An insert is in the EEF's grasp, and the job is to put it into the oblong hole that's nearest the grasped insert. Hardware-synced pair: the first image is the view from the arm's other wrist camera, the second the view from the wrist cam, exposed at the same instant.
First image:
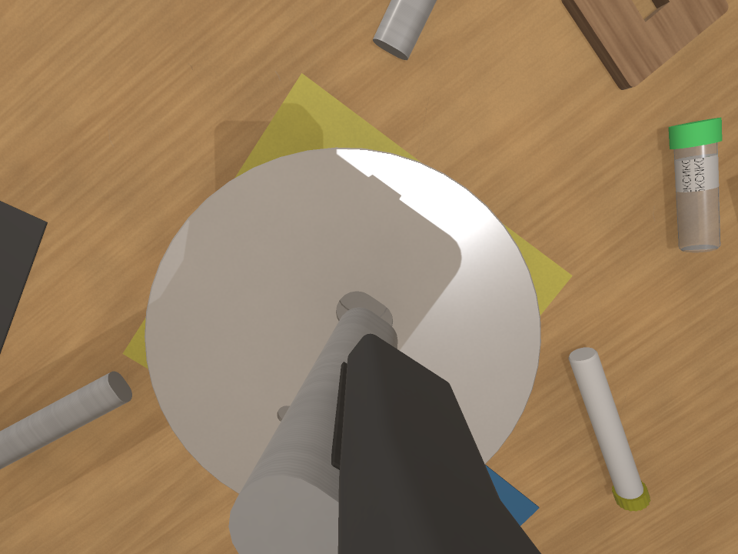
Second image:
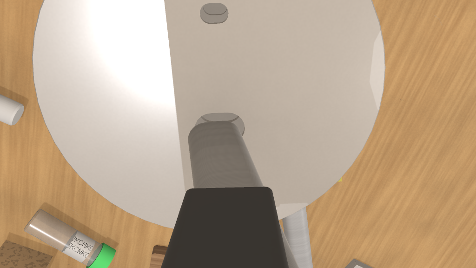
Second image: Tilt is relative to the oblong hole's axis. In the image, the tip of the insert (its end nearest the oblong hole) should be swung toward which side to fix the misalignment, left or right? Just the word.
right
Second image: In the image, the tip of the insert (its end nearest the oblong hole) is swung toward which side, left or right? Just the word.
left
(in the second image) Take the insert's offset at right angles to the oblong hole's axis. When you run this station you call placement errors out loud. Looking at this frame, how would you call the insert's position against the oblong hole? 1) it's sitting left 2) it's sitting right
1
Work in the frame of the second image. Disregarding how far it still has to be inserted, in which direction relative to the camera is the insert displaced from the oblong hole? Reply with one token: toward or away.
toward
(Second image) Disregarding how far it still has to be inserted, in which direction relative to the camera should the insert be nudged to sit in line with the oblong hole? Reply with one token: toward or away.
away
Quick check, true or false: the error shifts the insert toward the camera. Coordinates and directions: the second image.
True
